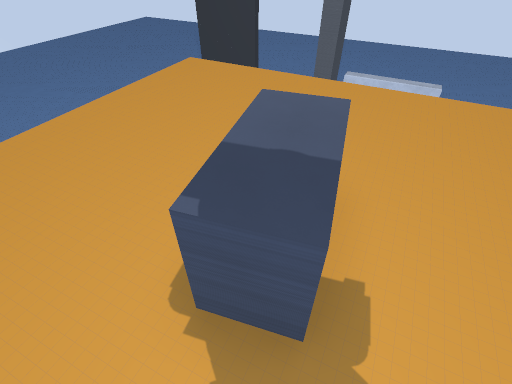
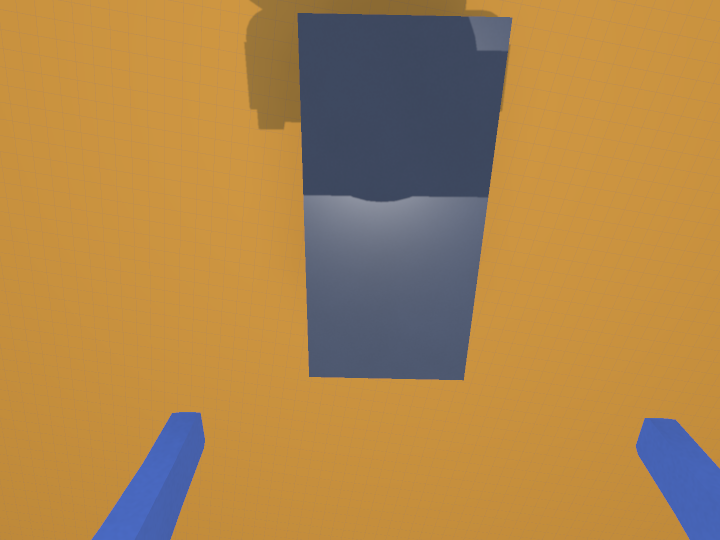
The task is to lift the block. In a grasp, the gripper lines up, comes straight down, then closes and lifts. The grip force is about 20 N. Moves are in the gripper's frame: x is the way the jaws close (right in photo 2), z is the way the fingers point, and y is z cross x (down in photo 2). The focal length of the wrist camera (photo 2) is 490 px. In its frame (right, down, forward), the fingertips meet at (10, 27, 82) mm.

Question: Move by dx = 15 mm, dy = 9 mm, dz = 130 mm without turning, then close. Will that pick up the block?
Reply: No.
